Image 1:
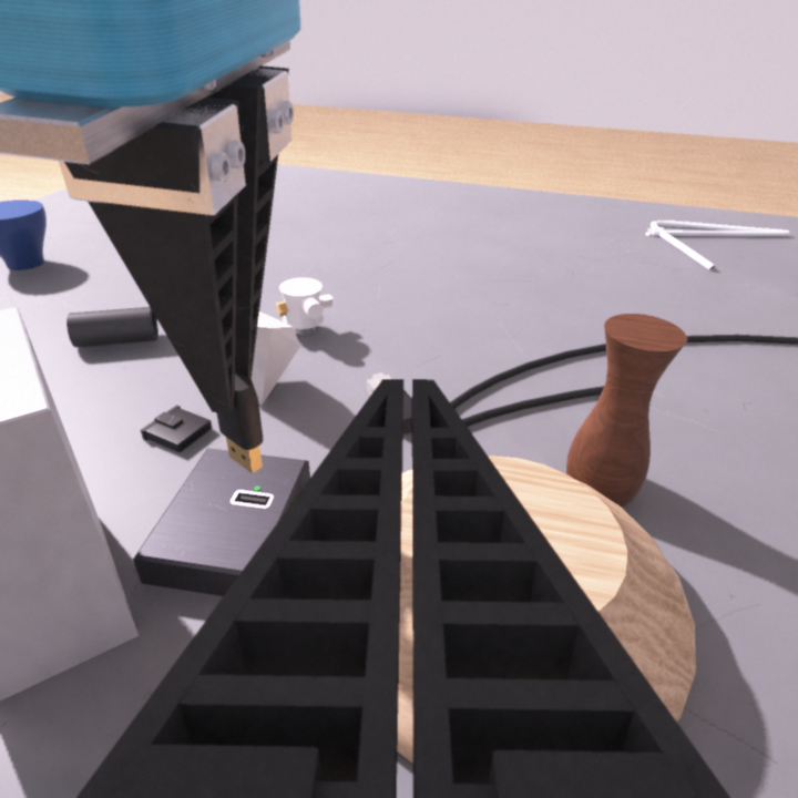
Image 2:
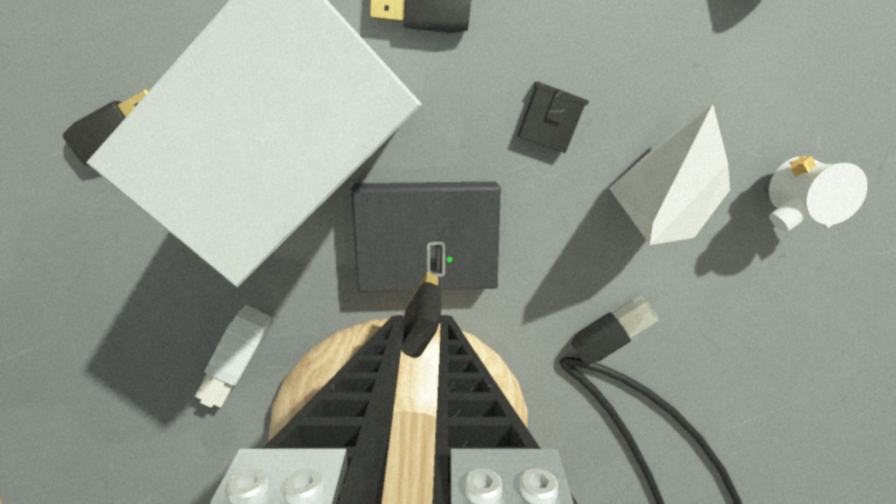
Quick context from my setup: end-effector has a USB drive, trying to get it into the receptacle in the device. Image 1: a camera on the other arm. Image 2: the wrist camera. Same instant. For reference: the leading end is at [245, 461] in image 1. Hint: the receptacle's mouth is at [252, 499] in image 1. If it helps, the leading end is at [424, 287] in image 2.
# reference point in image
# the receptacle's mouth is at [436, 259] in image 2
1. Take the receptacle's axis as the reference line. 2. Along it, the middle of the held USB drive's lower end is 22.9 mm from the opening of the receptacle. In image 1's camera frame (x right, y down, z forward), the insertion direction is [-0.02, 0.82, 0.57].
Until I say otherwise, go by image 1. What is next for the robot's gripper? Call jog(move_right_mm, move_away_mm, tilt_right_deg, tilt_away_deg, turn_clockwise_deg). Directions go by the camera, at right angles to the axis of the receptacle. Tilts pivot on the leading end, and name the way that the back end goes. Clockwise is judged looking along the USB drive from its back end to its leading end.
jog(0.0, 6.0, 0, 5, -30)
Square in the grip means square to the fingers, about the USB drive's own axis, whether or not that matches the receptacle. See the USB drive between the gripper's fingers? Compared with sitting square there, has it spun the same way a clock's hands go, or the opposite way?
It has spun the same way as a clock's hands, by 30°.
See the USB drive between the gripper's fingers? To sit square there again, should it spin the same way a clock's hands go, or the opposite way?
It should spin the opposite way to a clock's hands, by 30°.
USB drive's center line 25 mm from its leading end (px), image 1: [236, 405]
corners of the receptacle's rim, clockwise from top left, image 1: [238, 492], [270, 496], [266, 506], [233, 501]
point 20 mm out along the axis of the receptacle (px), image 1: [245, 457]
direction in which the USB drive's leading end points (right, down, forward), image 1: [-0.05, 0.77, 0.64]
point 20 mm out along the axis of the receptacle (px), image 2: [439, 277]
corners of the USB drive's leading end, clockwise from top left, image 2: [427, 271], [438, 277], [422, 303], [411, 297]
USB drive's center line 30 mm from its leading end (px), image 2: [420, 329]
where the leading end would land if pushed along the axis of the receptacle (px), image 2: [423, 266]
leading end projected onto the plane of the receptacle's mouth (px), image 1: [254, 510]
